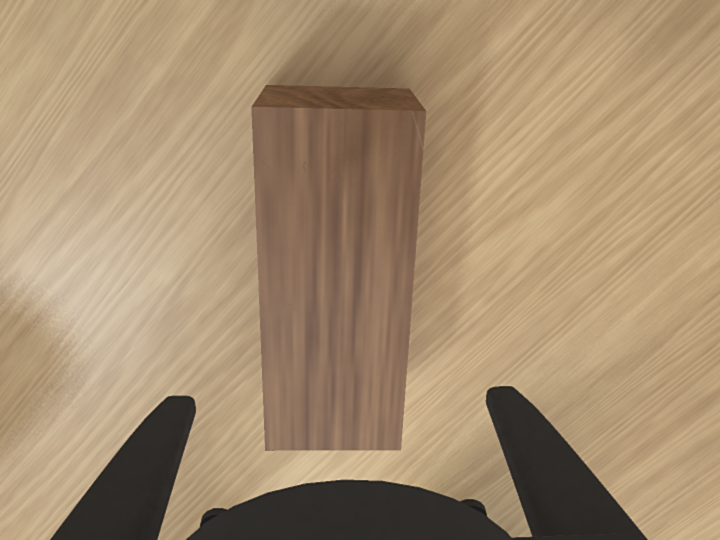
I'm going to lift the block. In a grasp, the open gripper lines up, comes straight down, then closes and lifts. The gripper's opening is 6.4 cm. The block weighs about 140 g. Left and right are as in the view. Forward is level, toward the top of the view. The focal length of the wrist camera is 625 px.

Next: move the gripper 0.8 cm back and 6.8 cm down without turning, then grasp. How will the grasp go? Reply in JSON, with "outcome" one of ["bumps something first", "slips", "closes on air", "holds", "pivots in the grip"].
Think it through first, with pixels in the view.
Open fingertips: (238, 297) and (436, 292)
Their height above the table: 3.5 cm
Way in: clear.
The fingers overlap it by 0.6 cm from their tips.
Width at the pads: 4.7 cm
Once gripped, the pads press on it head-on.
Weight: about 140 g
Center of mass: (335, 273), 0.2 cm horizontally from the middle of where it's gripped
The pads can hold that.
Answer: {"outcome": "holds"}
